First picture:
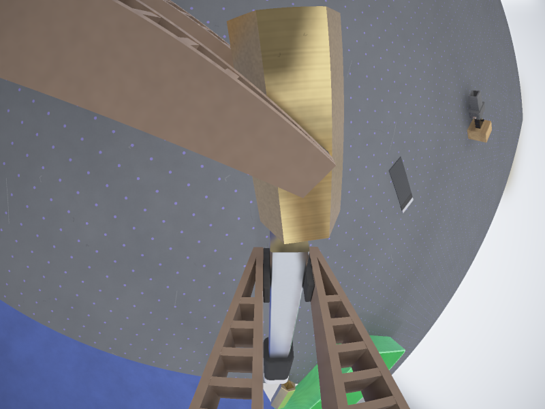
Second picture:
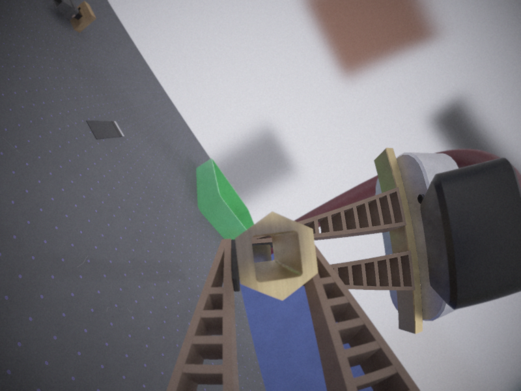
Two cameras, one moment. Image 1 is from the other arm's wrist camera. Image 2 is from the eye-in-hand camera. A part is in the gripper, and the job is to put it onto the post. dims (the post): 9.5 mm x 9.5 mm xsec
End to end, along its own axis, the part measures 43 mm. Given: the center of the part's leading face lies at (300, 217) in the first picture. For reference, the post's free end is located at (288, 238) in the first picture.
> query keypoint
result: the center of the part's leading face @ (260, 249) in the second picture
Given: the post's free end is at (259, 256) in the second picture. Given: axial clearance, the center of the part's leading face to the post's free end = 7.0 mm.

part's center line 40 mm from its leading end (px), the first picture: (286, 29)
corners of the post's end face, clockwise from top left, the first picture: (269, 226), (305, 226), (309, 252), (270, 252)
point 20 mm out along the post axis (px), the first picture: (294, 167)
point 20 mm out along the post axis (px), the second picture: (262, 253)
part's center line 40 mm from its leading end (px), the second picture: (275, 255)
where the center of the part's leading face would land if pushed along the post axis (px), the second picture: (259, 250)
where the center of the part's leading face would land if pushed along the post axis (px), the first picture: (298, 238)
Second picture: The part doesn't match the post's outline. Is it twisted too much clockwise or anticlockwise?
anticlockwise
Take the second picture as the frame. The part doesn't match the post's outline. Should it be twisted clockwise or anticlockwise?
clockwise
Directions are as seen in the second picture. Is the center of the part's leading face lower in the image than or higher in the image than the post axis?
higher
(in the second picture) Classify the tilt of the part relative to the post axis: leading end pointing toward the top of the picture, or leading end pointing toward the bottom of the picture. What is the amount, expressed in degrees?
up, 7°
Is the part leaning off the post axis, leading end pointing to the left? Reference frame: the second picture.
yes
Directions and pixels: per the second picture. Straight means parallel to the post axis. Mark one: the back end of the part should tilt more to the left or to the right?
left
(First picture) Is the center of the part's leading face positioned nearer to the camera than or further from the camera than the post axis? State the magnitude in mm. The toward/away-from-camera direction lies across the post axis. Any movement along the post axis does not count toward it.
further, 0.3 mm
